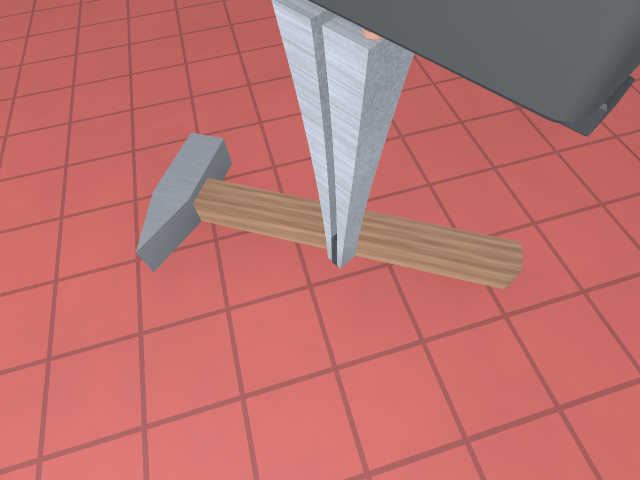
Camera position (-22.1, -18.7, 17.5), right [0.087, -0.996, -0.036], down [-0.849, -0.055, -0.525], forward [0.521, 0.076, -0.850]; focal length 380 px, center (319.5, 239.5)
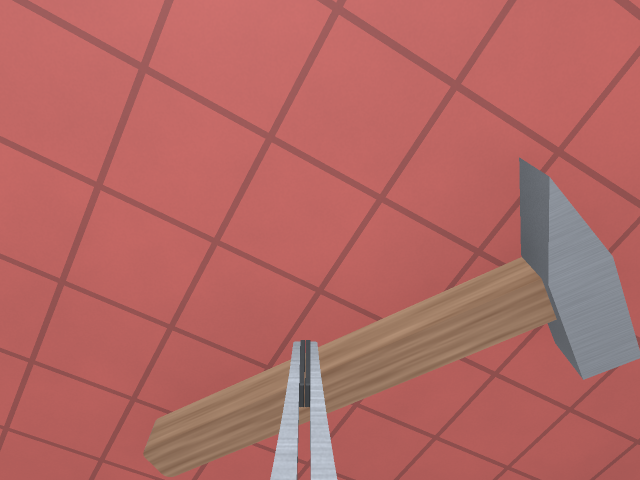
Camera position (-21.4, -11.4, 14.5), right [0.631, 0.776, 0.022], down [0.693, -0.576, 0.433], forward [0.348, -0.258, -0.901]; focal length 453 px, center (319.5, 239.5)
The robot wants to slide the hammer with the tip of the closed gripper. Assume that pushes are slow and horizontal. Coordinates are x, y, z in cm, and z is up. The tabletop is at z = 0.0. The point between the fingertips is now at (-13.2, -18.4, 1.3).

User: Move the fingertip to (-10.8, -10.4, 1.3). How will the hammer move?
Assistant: It slides along with almost no turn.

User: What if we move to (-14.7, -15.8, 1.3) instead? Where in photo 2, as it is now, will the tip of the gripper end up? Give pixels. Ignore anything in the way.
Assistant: (337, 283)

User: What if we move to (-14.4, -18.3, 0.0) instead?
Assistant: (287, 306)

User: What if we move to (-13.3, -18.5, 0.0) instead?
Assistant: (303, 327)

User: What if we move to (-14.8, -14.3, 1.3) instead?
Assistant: (370, 255)
